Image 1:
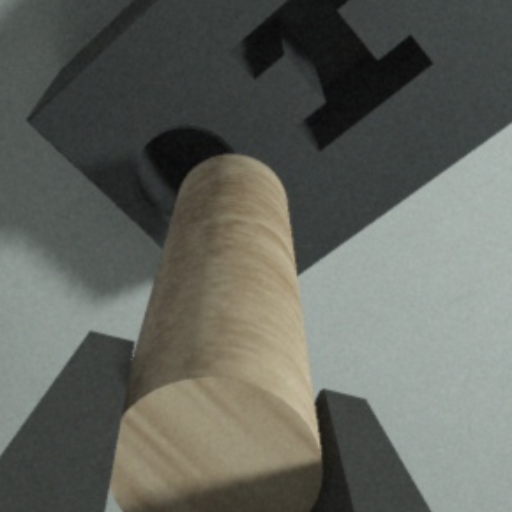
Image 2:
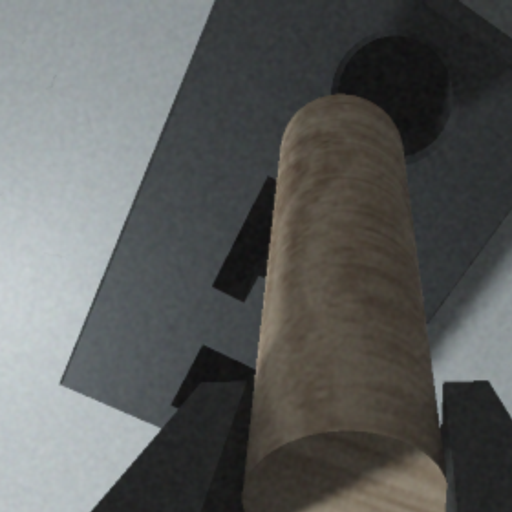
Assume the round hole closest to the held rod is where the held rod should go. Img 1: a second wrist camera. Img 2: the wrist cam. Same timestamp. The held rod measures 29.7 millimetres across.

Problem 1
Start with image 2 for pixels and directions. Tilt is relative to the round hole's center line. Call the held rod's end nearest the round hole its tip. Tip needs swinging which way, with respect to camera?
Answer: Away from the camera.
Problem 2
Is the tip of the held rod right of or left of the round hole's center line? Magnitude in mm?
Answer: Left, 12.0 mm
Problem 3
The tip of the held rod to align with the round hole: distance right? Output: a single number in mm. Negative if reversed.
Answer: +12.0
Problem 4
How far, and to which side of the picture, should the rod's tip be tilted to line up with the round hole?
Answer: 3.9° to the right
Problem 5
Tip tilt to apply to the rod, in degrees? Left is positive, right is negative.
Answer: -3.9°
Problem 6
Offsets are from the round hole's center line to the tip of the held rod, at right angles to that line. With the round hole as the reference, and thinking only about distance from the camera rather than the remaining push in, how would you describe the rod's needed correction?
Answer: Closer to the camera
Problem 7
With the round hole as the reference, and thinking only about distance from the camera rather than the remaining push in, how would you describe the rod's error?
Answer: Further from the camera than the target
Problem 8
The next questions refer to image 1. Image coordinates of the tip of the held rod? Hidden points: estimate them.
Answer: [231, 207]
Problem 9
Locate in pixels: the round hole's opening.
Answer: [185, 177]
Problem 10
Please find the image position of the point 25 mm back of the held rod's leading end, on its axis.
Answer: [229, 242]
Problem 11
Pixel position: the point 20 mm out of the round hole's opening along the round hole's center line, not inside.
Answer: [181, 208]
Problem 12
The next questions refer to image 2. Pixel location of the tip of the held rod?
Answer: [342, 156]
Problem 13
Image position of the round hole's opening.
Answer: [395, 101]
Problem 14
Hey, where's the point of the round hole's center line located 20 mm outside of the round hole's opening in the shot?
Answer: [395, 124]
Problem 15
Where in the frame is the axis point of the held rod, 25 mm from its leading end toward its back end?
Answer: [343, 208]
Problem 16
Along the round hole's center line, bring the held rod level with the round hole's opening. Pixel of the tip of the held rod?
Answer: [347, 126]
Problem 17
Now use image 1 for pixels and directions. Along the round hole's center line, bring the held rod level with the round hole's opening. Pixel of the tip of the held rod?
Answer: [232, 170]
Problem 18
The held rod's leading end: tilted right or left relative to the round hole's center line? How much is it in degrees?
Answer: Right, 1.6°
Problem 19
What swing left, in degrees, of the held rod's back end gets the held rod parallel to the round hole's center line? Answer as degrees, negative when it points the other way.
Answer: -1.6
